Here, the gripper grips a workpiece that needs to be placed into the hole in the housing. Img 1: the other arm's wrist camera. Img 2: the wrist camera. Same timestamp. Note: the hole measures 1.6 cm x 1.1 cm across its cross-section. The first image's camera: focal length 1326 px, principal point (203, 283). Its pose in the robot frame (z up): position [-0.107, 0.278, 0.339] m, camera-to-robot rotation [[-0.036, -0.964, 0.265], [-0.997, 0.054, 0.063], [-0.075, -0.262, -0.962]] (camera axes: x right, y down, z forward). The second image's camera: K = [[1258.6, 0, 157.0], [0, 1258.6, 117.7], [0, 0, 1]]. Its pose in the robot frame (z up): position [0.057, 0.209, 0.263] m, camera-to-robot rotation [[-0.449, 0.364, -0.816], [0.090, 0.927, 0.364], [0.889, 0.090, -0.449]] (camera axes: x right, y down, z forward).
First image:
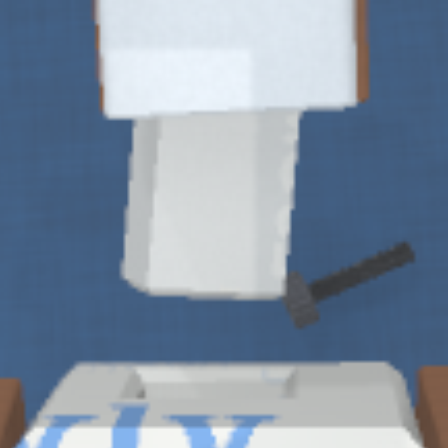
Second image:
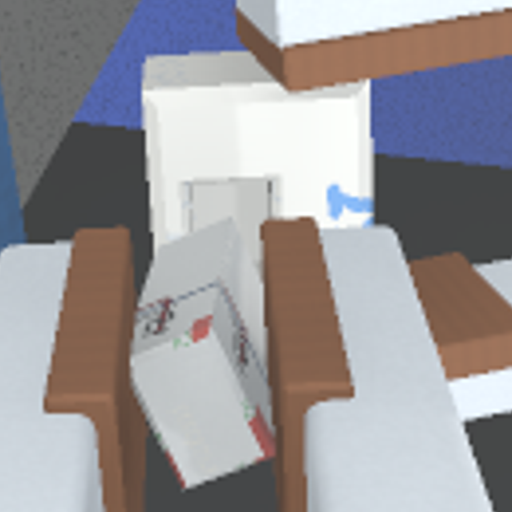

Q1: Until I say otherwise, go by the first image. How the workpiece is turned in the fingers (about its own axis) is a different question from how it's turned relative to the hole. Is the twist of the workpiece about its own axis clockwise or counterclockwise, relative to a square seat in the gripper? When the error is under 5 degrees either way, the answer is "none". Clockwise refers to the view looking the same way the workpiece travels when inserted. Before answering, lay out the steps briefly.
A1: Across its tip, its midline runs from (140, 290) to (259, 295)
Square in the fingers, that would run from (138, 287) to (263, 298)
So it's rolled about 22° counterclockwise
Answer: counterclockwise

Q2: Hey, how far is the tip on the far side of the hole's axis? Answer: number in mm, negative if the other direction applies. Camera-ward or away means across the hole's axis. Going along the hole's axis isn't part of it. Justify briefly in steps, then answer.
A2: The first image: tip at (201, 292), hole at (210, 382)
The second image: tip at (220, 282), hole at (233, 242)
Let g be the gap along the axis, d the offset away from the first image's camera, and s the offset to the right in the first image
s ≈ -0.8 mm
In the first image it looks 9.9 mm out along the axis: 0.97 g + 0.25 d = 9.9
In the second image it looks -2.1 mm across the axis (right is positive): -1.0 d - 0.05 s = -2.1
Solving: g = 9.7 mm, d = 2.1 mm
Answer: 2.1

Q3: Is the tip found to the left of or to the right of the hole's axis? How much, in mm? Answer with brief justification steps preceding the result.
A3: Tip at (201, 292), hole at (210, 382)
Gap along the axis ≈ 9.7 mm
Pushed straight in, it lands at (203, 378)
Its miss has a component of 7.4 px left
Scale that way ≈ 9.12 px/mm
Offset = 7.4 / 9.12 = 0.8 mm
Answer: 0.8 mm left

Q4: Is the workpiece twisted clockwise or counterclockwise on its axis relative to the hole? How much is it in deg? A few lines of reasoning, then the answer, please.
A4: Across its tip, its midline runs from (140, 290) to (259, 295)
Matched to the hole, that would run from (138, 287) to (263, 298)
So it's rolled about 22° counterclockwise
Answer: 22 degrees counterclockwise

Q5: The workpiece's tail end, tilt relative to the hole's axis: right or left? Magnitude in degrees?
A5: 6 degrees right

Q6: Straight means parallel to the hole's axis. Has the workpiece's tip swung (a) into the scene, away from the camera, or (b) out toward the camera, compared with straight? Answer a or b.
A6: b
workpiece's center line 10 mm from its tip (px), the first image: (208, 202)
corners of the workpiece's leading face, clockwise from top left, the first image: (130, 285), (246, 290), (273, 300), (151, 295)
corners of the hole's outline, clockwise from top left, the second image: (188, 189), (271, 184), (276, 293), (196, 297)
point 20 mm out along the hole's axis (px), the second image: (239, 312)
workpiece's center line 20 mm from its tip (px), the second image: (208, 346)
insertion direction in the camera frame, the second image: [0.02, -0.33, 0.94]
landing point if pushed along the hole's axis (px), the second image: (218, 249)

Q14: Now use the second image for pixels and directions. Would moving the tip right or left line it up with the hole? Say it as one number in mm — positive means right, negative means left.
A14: 2.1
